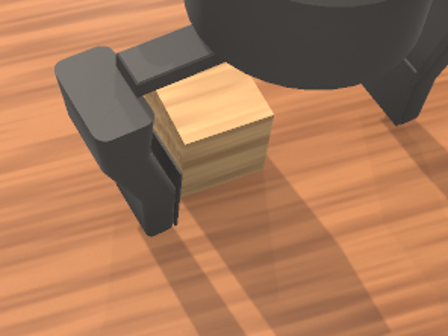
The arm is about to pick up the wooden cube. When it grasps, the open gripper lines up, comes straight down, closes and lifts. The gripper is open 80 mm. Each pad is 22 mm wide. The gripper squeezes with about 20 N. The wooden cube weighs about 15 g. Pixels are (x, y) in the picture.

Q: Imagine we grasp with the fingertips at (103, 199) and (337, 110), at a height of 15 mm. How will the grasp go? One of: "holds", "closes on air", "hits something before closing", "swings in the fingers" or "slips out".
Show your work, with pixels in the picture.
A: Way in: clear.
The fingers overlap it by 14 mm from their tips.
Width at the pads: 28 mm
Once gripped, the pads press on it head-on.
Weight: about 15 g
Center of mass: (205, 121), 11 mm horizontally from the middle of where it's gripped
The pads can hold that.
Answer: holds
